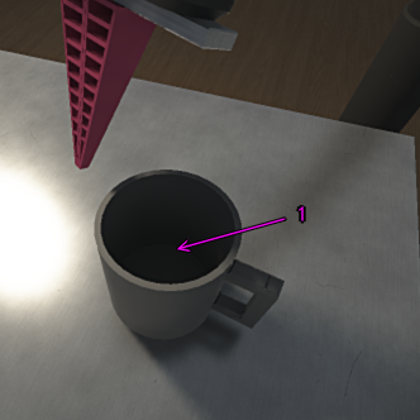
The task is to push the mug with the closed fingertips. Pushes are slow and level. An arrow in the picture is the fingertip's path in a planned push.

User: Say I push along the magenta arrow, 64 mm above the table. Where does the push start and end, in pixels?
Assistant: From (284, 219) to (178, 248)

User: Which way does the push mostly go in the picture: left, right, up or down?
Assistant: left

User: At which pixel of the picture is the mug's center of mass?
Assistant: (171, 269)

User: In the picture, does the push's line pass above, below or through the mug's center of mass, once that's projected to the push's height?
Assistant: Through it

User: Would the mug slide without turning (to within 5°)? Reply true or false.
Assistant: true
